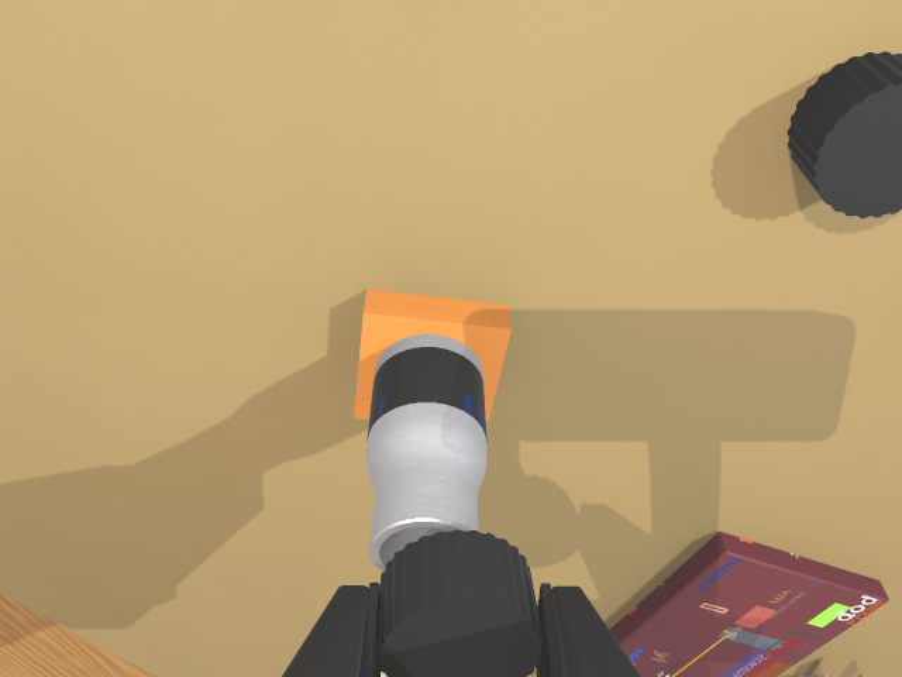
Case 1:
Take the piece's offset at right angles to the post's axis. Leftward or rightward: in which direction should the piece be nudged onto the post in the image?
Leftward
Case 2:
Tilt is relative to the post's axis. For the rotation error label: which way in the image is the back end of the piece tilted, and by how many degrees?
Right, 3°
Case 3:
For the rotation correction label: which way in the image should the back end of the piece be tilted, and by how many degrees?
Left, 3°
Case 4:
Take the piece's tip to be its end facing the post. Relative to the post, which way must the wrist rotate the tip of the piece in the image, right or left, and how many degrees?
Right, 3 degrees
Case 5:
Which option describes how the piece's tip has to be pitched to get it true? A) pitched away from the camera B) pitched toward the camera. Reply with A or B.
B
